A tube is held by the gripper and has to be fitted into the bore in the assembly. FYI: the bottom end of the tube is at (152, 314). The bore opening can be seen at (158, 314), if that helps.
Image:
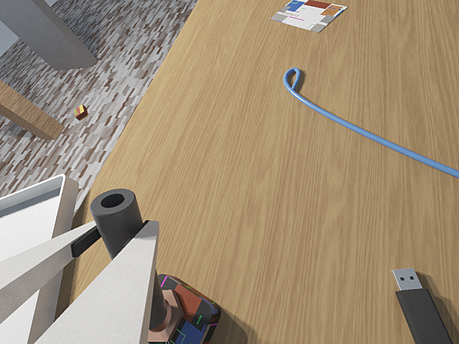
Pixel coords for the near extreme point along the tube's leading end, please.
(166, 315)
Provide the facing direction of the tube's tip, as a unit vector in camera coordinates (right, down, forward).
[0.00, 0.84, 0.54]
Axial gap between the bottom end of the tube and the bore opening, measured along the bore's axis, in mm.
8 mm
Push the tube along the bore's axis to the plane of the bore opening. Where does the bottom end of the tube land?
(159, 313)
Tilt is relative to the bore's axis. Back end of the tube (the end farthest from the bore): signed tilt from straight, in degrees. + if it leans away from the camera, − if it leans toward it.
-19°
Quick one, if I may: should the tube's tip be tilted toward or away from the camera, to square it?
Toward
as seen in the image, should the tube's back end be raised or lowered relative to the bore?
it should be lowered.
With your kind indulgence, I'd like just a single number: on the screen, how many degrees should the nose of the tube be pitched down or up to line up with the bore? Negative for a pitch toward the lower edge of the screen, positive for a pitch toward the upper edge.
+26°
